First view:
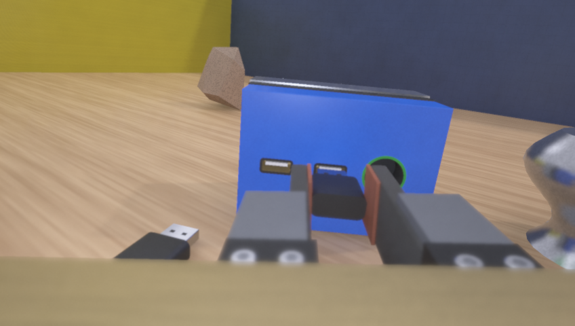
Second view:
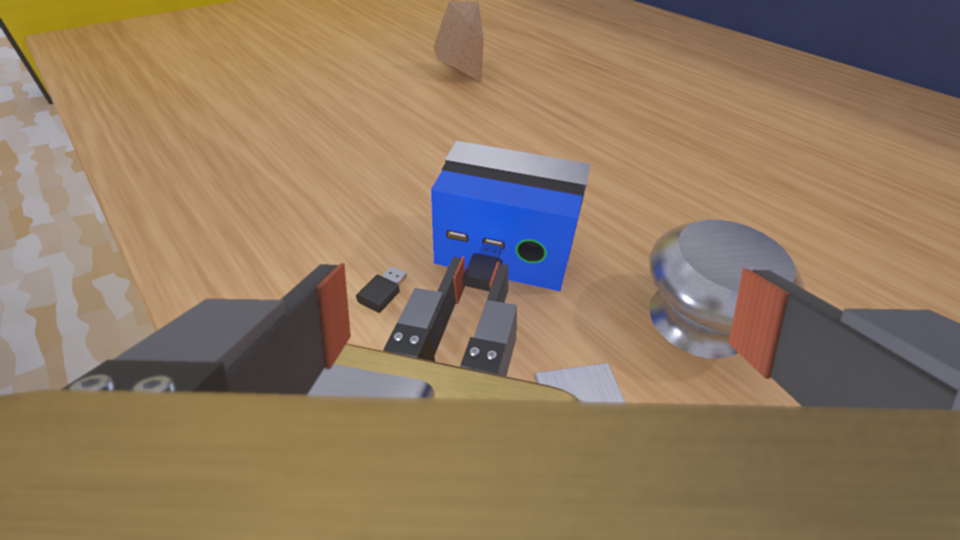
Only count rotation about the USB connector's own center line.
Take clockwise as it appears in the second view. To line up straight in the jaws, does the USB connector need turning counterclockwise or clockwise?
Counterclockwise
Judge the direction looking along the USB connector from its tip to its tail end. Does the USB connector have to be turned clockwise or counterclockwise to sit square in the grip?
Clockwise
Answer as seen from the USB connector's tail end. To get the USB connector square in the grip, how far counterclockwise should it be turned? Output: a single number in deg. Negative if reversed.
5
